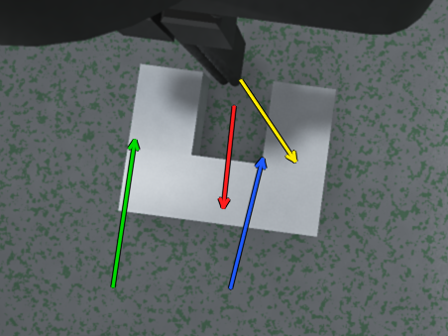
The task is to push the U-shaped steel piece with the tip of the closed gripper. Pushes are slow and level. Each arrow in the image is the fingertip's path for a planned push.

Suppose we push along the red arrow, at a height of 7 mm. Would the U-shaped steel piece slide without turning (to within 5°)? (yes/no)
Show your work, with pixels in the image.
The push goes from [234, 106] to [223, 207].
In the image, it goes mostly down.
The center of mass is at [229, 158].
The push's line passes through the center of mass.
Pushing down, through the center of mass, slides it with almost no turn.
Answer: yes
